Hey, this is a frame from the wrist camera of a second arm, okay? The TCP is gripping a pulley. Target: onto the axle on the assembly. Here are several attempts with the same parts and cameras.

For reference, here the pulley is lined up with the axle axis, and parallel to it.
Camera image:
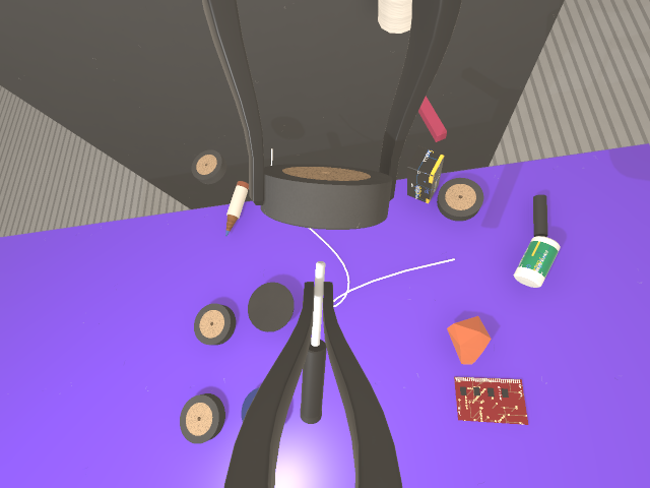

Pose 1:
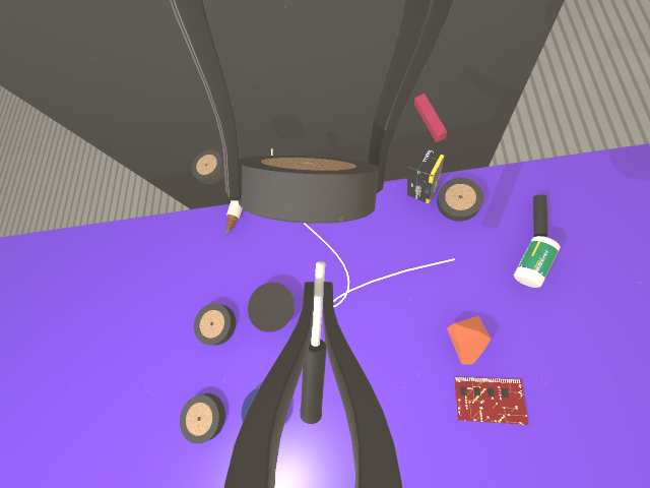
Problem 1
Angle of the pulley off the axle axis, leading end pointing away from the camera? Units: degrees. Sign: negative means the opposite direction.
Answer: 0

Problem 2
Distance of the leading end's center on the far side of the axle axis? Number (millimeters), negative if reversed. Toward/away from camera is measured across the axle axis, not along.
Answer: -7.8

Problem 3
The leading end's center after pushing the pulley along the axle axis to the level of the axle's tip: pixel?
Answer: [304, 268]

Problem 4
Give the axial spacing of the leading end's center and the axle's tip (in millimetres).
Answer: 28.7 mm

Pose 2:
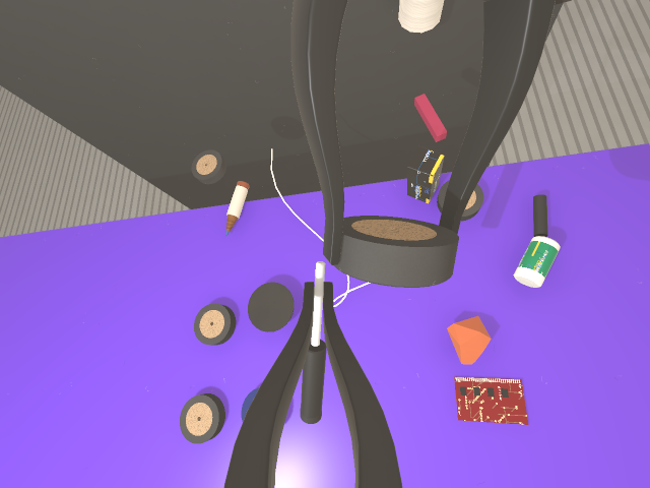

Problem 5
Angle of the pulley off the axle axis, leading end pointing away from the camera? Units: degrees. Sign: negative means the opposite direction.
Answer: -4

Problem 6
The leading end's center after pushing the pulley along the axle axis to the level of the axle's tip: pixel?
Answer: [388, 267]

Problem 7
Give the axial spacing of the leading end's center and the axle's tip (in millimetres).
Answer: 2.1 mm

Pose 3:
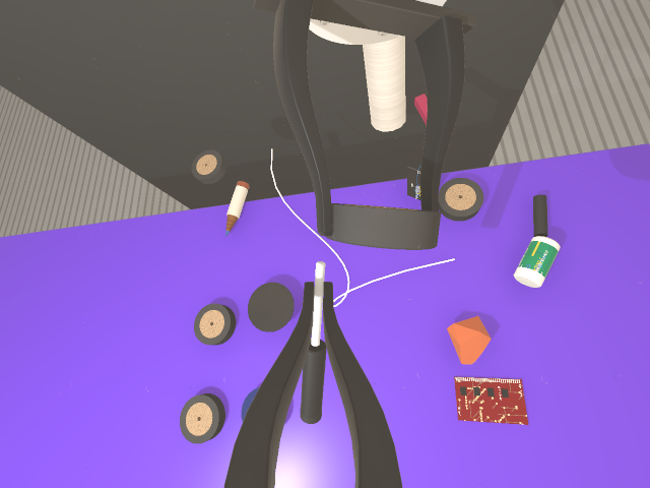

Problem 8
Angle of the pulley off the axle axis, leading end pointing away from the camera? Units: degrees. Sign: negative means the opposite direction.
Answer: -12

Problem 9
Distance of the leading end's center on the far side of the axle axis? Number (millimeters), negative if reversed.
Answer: 16.8

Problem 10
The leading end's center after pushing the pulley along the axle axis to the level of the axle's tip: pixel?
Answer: [377, 254]

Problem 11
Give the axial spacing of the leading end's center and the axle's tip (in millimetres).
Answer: 7.4 mm

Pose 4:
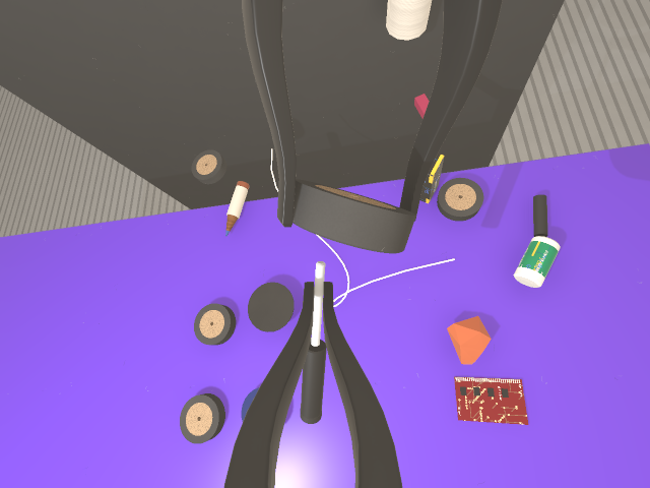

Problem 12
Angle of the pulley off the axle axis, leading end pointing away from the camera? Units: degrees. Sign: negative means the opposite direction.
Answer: -8

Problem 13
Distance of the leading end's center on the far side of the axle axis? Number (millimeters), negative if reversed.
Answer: 1.7

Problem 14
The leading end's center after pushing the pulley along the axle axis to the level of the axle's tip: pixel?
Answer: [342, 262]

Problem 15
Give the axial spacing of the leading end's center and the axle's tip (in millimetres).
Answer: 14.9 mm

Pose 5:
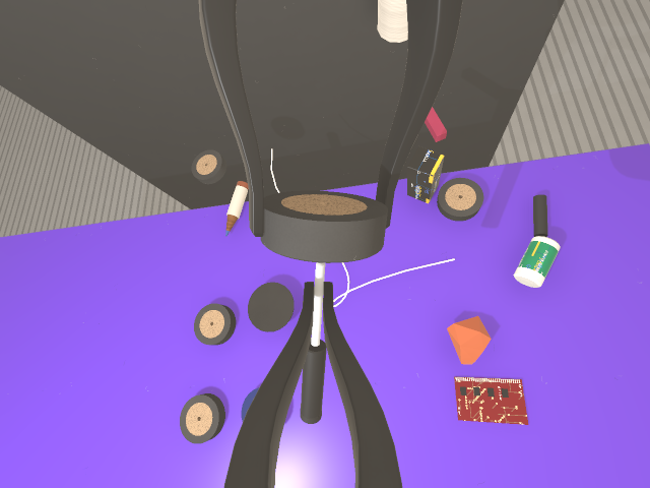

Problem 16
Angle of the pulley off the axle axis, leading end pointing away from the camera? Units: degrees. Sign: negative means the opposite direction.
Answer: 0

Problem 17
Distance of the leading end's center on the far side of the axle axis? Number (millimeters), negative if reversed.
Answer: -0.1

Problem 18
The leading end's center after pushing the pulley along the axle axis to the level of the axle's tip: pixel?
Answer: [320, 262]

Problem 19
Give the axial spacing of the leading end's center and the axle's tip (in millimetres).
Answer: 11.3 mm

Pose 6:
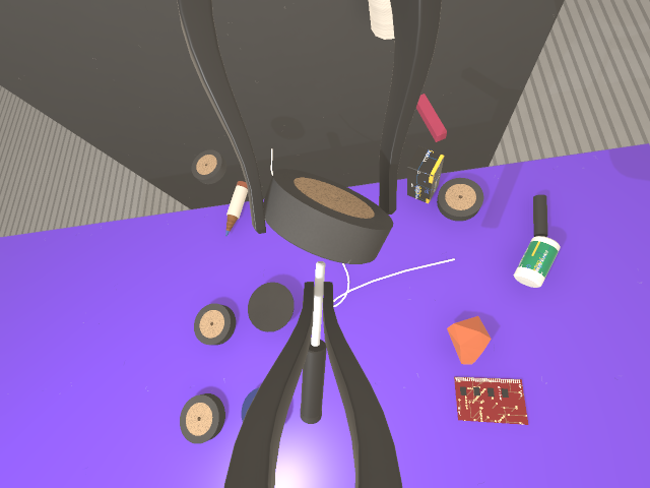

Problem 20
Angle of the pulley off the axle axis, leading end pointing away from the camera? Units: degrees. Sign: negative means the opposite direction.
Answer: 4

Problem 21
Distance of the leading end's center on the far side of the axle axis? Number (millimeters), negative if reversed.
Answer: -0.4

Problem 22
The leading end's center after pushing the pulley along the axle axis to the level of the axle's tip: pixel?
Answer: [318, 262]

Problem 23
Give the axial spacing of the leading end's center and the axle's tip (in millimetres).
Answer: 15.7 mm

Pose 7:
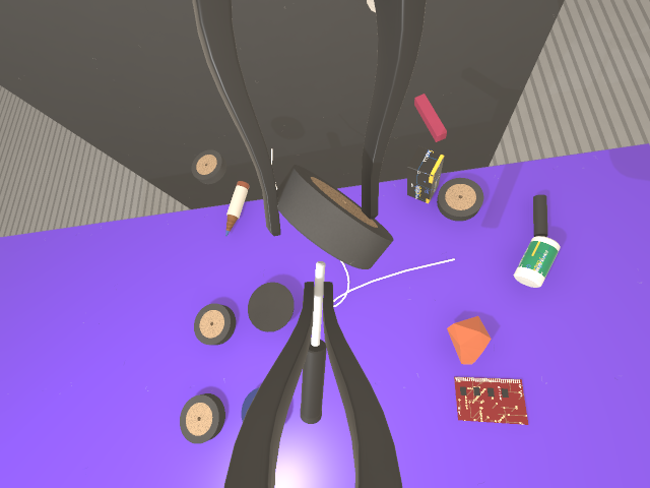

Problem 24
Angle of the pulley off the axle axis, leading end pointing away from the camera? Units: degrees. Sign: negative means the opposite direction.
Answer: -3

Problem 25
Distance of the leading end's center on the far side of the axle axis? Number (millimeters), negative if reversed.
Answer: 3.0

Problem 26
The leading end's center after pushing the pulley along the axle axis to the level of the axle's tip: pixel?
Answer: [321, 259]

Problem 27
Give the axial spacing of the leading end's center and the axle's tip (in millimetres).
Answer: 14.2 mm
